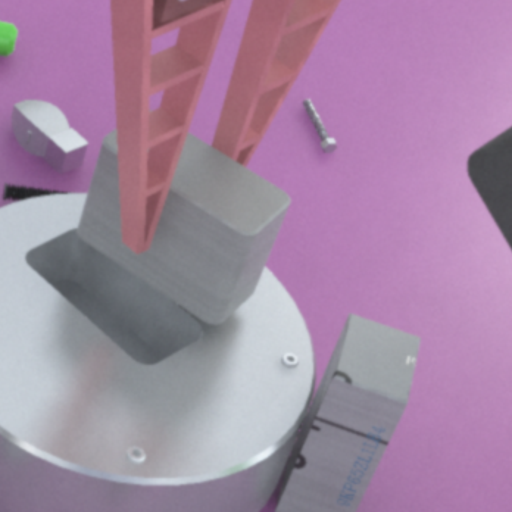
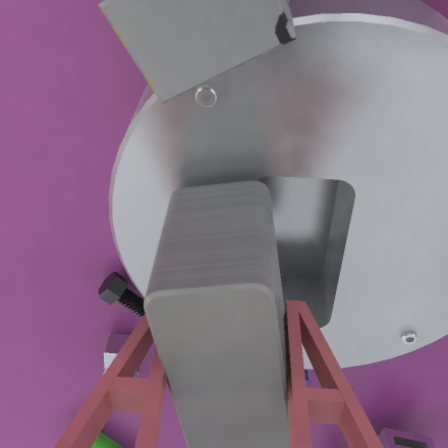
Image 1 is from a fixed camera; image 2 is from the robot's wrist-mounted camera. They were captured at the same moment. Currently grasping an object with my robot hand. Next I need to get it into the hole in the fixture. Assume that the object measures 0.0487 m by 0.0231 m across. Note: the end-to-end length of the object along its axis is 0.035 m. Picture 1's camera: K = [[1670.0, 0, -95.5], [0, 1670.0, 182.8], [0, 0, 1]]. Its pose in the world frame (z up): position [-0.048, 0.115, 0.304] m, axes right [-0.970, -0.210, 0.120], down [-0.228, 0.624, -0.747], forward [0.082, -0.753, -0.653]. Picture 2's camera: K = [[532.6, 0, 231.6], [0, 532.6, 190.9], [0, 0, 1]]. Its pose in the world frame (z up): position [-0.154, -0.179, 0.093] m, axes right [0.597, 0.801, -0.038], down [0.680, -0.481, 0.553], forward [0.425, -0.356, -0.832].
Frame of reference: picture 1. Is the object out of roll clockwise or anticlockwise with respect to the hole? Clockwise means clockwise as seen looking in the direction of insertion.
Anticlockwise
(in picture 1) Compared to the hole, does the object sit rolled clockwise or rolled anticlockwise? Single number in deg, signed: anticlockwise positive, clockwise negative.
10
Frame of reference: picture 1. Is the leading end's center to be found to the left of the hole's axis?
No
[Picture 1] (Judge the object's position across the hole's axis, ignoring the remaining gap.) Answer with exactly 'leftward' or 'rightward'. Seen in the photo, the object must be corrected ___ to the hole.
leftward
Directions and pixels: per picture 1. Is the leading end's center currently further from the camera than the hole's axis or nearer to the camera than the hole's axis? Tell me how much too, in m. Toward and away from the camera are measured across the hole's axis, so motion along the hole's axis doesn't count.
Further, 0.0116 m
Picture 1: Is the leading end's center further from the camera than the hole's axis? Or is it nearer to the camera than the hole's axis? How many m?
Further, 0.0116 m
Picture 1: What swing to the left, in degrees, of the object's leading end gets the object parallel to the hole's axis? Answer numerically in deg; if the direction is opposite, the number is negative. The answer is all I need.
-1
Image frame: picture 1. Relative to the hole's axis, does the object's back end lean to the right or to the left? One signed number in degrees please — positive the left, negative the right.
-1
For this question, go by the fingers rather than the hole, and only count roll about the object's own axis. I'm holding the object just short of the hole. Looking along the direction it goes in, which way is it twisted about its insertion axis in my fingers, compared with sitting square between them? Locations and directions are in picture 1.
Counterclockwise
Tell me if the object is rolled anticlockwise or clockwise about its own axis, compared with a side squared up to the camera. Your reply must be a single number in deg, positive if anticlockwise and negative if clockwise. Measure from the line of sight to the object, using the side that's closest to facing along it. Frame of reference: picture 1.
-21
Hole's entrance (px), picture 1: (112, 293)
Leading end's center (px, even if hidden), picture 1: (164, 261)
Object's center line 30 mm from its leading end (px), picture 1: (191, 182)
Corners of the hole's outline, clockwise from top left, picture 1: (17, 255), (82, 223), (210, 332), (145, 370)
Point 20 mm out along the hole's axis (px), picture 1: (127, 241)
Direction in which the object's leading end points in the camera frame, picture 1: [-0.14, 0.73, 0.67]
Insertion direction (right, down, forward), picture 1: [-0.12, 0.75, 0.65]
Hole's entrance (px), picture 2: (293, 260)
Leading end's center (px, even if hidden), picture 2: (232, 265)
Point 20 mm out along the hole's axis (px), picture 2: (298, 317)
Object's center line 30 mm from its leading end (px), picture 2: (227, 362)
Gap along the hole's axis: 0.0065 m
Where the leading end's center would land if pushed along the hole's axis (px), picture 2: (233, 249)
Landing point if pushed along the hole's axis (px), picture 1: (159, 278)
